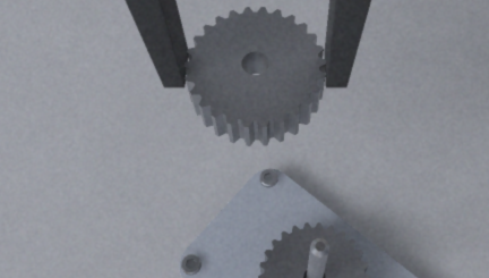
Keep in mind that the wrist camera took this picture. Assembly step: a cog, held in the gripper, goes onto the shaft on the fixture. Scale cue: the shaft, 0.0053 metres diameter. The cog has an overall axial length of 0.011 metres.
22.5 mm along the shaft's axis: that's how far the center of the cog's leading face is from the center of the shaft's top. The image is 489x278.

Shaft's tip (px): (320, 246)
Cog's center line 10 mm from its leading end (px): (255, 65)
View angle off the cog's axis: 30 deg
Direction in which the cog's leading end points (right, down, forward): [-0.01, 0.51, 0.86]
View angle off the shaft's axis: 16 deg
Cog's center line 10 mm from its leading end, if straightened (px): (255, 64)
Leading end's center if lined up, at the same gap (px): (324, 219)
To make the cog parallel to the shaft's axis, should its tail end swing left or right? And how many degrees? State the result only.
0 deg
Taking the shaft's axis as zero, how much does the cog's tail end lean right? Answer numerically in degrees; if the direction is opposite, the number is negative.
0
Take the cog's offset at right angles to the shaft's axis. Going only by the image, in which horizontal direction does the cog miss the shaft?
Leftward
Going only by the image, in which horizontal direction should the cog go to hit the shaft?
Rightward
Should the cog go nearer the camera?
Yes
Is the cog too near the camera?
No
